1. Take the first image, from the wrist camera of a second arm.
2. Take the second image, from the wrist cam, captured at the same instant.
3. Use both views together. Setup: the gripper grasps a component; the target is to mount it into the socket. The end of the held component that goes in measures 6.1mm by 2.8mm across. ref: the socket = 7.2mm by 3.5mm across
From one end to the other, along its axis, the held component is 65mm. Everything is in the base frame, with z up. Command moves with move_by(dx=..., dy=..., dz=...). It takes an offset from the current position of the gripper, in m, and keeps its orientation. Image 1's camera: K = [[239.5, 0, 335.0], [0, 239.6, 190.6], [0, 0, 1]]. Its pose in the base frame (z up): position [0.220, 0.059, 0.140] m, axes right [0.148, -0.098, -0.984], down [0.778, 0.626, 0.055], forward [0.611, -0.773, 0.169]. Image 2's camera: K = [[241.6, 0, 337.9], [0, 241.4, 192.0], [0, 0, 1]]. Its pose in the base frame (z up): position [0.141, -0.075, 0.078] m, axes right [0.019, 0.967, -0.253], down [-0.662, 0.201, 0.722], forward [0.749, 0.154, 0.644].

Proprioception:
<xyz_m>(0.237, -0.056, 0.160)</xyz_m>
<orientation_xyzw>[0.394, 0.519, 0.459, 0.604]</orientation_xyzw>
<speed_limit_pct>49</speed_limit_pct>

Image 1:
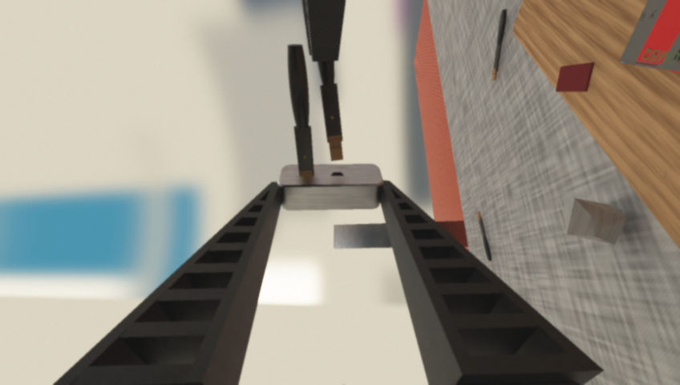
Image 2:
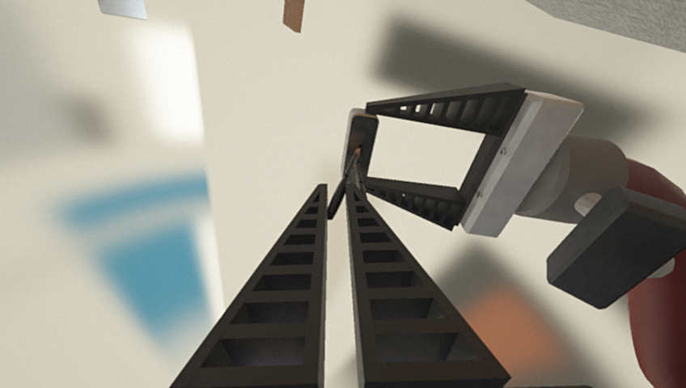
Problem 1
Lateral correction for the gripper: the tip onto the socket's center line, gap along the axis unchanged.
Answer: move_by(dx=0.000, dy=0.002, dz=0.000)
